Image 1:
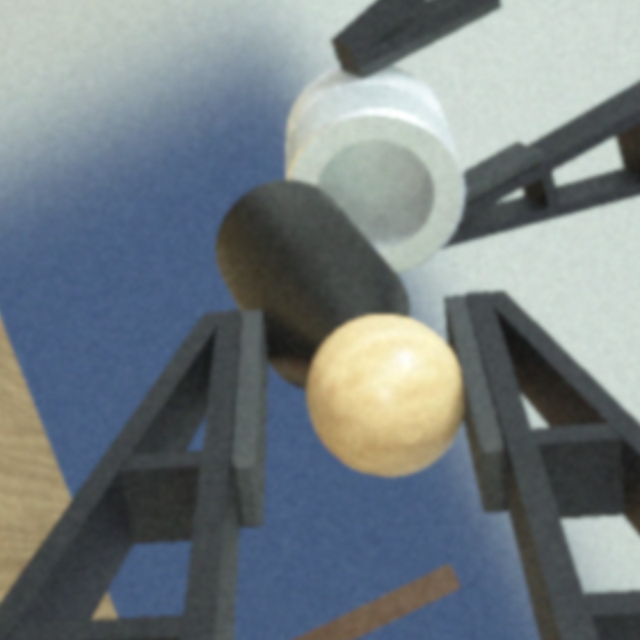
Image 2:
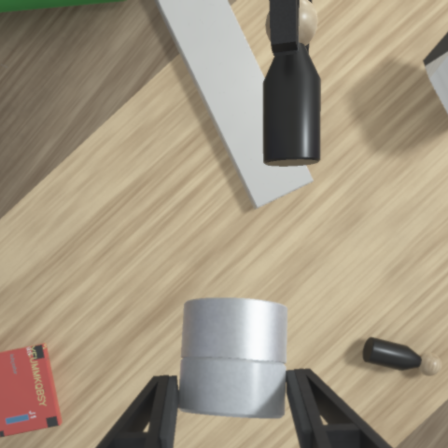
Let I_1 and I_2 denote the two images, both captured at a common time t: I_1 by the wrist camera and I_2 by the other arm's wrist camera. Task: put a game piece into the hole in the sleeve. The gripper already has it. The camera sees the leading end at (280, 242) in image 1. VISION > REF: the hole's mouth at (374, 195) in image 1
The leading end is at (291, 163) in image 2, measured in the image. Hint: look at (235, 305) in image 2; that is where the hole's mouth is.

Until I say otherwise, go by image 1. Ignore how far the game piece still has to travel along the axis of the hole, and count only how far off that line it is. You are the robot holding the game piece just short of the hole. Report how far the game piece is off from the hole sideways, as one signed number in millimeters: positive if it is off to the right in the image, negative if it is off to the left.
-11 mm
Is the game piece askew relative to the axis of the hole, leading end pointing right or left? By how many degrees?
15° left
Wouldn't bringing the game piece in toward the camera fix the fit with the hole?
No
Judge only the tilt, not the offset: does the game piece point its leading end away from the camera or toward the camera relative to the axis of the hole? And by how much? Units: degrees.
0°
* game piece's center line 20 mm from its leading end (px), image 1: (336, 323)
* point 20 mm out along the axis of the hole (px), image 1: (384, 257)
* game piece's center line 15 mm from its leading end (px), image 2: (291, 101)
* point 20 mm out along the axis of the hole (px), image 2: (239, 219)
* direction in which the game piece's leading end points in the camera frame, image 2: [0.02, 1.00, 0.07]
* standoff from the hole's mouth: 38 mm
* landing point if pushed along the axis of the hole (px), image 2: (287, 312)
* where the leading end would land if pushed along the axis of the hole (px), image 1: (283, 127)
